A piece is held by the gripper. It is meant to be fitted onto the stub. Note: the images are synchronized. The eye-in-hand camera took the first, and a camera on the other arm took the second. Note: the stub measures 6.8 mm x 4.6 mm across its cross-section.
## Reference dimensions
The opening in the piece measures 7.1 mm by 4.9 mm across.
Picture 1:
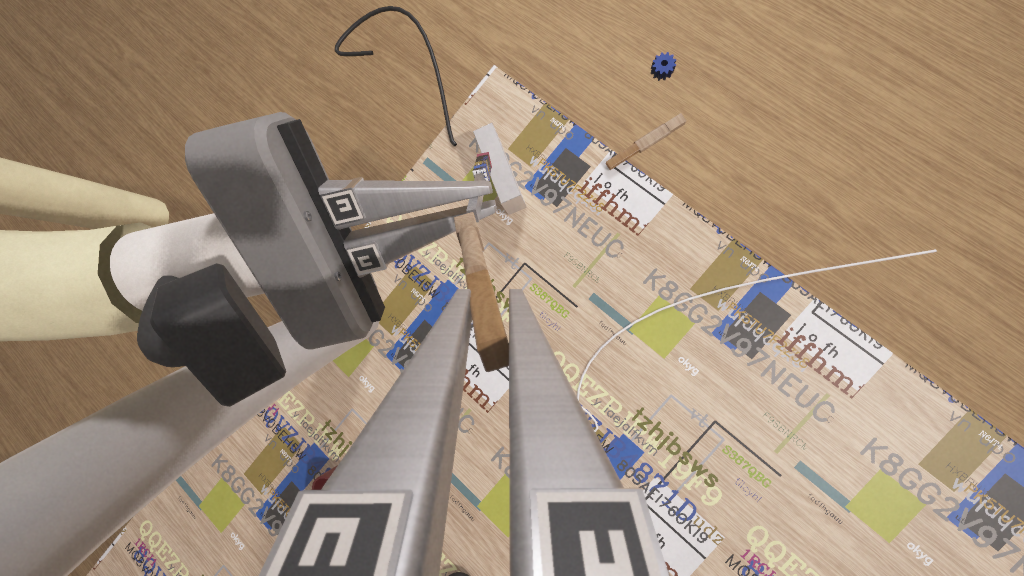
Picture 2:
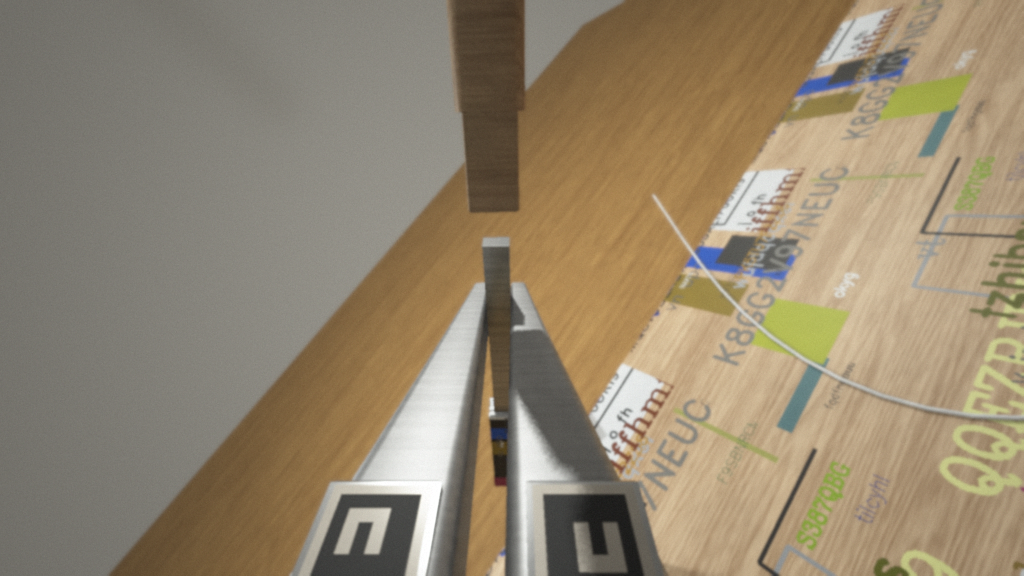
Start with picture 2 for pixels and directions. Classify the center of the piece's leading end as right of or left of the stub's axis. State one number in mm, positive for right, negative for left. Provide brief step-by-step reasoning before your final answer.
Leading end at (494, 207), stub at (496, 241)
Gap along the axis ≈ 10.3 mm
Pushed straight on, it lands at (496, 245)
Its miss has a component of 0.1 px right
Scale that way ≈ 3.99 px/mm
Offset = 0.1 / 3.99 = 0.0 mm
Answer: 0.0
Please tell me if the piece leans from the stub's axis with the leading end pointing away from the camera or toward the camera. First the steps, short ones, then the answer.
If it were straight, the piece would be seen about 65° from end-on
It's seen about 75° from end-on
Its back end leans 75 - 65 = 10° away from the camera, so its leading end points toward the camera
Answer: Toward
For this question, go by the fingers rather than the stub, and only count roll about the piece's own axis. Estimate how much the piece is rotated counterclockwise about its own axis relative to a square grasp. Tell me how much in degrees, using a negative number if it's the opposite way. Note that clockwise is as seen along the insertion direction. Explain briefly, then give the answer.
Across its leading end, its midline runs from (469, 207) to (518, 206)
Square in the fingers, that would run from (471, 206) to (518, 208)
So it's rolled about 14° counterclockwise
Answer: 14
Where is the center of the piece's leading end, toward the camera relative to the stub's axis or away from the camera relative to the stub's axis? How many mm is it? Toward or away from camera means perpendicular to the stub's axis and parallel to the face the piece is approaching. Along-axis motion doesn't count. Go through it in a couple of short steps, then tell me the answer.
Picture 2: leading end at (494, 207), stub at (496, 241)
Picture 1: leading end at (467, 225), stub at (472, 216)
Let g be the gap along the axis, d the offset away from picture 2's camera, and s the offset to the right in picture 2
s ≈ 0.0 mm
In picture 2 it looks 8.0 mm out along the axis: 0.87 g + 0.5 d = 8.0
In picture 1 it looks -1.7 mm across the axis (right is positive): 0.87 d + 0.5 s = -1.7
Solving: g = 10.3 mm, d = -2.0 mm
Answer: Toward, 2.0 mm
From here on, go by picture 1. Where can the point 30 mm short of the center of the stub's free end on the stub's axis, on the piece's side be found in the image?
(467, 242)
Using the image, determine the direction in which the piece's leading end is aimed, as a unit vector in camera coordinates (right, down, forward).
[-0.17, -0.48, 0.86]
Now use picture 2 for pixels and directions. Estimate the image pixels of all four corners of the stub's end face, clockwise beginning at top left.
(483, 237), (509, 237), (509, 246), (482, 246)
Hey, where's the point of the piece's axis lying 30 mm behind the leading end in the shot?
(488, 58)
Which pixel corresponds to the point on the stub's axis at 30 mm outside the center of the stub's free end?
(489, 115)
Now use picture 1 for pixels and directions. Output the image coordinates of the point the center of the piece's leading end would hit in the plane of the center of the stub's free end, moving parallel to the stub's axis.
(468, 217)
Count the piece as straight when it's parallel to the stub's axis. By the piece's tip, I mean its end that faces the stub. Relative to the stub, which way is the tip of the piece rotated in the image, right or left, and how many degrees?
Left, 9 degrees
